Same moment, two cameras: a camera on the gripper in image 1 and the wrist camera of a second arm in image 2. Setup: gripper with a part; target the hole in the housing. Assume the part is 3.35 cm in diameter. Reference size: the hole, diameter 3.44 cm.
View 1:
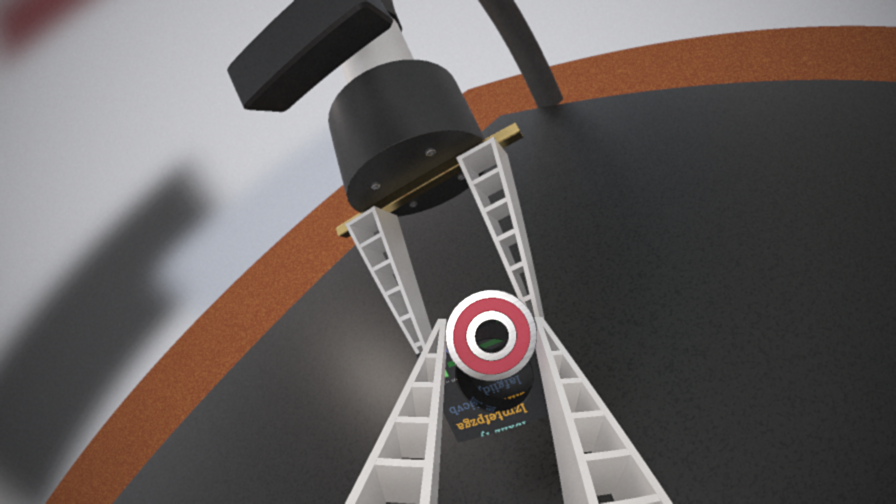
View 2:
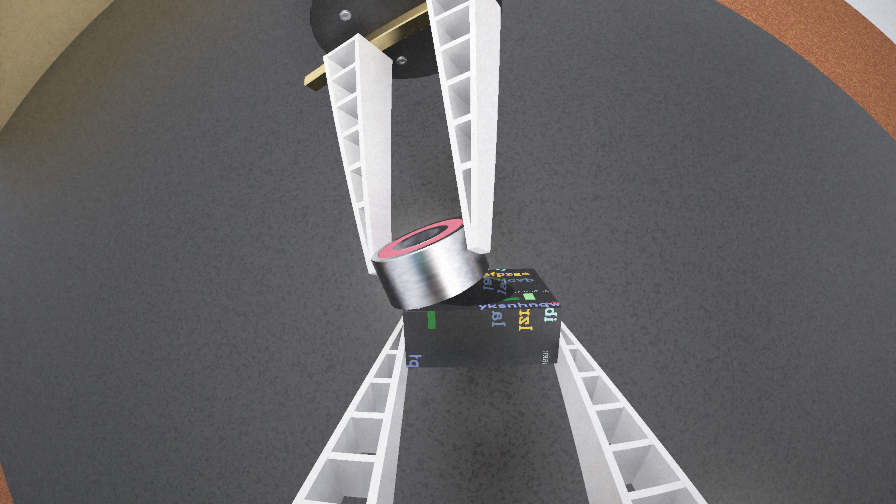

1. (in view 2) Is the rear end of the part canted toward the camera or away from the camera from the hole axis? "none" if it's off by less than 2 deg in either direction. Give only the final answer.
Toward
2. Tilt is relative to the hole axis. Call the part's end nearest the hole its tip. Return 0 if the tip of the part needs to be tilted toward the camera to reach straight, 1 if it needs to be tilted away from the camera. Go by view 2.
0
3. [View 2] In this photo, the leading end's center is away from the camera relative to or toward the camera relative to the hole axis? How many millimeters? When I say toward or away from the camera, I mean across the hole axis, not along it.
Toward, 19.8 mm
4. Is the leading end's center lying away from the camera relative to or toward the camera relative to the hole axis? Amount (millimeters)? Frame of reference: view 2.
Toward, 19.8 mm
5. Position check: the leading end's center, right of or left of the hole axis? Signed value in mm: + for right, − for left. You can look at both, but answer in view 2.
-9.6
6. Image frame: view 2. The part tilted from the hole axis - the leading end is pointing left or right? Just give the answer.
Right
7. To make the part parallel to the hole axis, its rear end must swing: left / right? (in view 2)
Right
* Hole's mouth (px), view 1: (493, 377)
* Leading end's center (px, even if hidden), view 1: (489, 333)
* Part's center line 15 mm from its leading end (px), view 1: (491, 335)
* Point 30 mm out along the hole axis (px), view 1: (474, 404)
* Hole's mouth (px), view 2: (467, 288)
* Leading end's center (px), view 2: (439, 282)
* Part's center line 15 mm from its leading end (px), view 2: (421, 239)
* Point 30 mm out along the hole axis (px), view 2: (466, 208)
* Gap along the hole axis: 8.9 mm
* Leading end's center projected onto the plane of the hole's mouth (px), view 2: (439, 308)
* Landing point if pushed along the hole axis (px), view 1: (494, 328)
